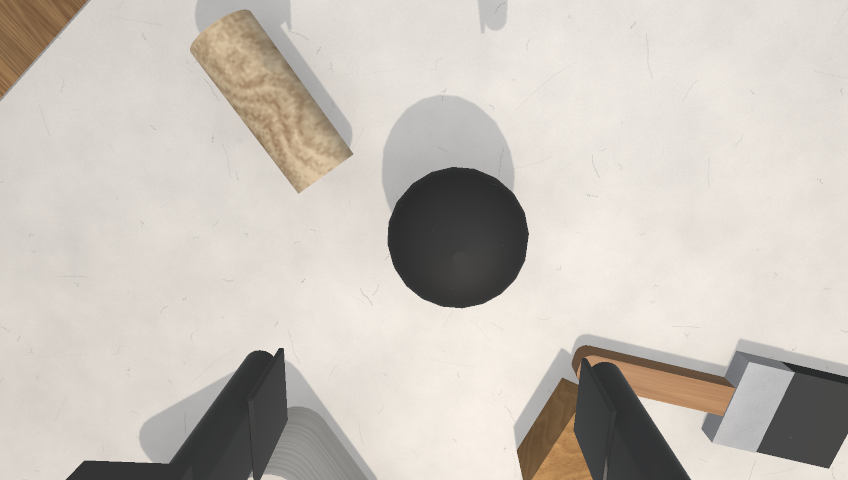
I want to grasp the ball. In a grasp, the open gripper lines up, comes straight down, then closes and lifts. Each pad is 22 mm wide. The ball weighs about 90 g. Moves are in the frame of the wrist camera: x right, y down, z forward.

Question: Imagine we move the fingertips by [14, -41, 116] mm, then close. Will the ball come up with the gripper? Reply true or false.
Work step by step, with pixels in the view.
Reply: Open fingertips: [377, 234] and [536, 238]
Their height above the table: 27 mm
Way in: clear.
The fingers overlap it by 39 mm from their tips.
Width at the pads: 65 mm
Once gripped, the pads press on it head-on.
Weight: about 90 g
Center of mass: [457, 237], 2 mm horizontally from the middle of where it's gripped
The pads can hold that.
Answer: true

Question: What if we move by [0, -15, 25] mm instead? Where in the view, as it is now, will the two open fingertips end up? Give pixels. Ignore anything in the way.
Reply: [307, 315] and [553, 323]

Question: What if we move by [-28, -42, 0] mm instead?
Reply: [182, 225] and [472, 233]

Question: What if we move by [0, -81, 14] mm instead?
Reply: [298, 94] and [563, 100]
